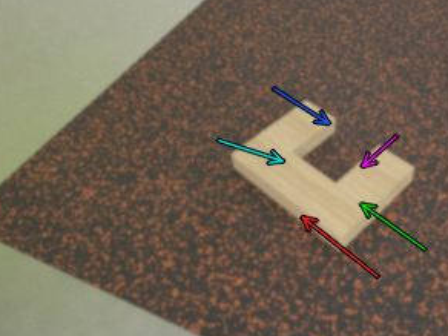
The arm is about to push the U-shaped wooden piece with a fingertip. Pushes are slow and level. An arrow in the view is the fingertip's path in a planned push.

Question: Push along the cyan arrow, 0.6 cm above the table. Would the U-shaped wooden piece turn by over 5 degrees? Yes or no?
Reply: No
